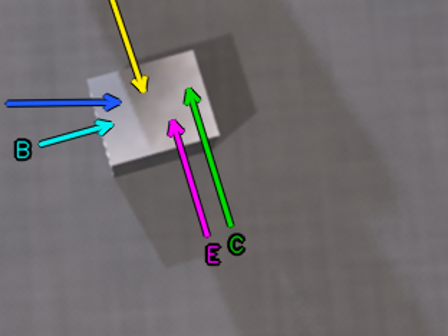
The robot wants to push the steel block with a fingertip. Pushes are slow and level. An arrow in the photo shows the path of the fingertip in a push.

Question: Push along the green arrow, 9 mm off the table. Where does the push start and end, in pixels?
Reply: From (230, 225) to (189, 90)

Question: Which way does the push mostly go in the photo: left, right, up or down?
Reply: up

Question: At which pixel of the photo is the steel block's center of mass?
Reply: (152, 116)

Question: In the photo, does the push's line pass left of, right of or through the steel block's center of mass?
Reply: Right of it

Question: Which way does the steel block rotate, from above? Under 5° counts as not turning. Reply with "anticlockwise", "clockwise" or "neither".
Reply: anticlockwise
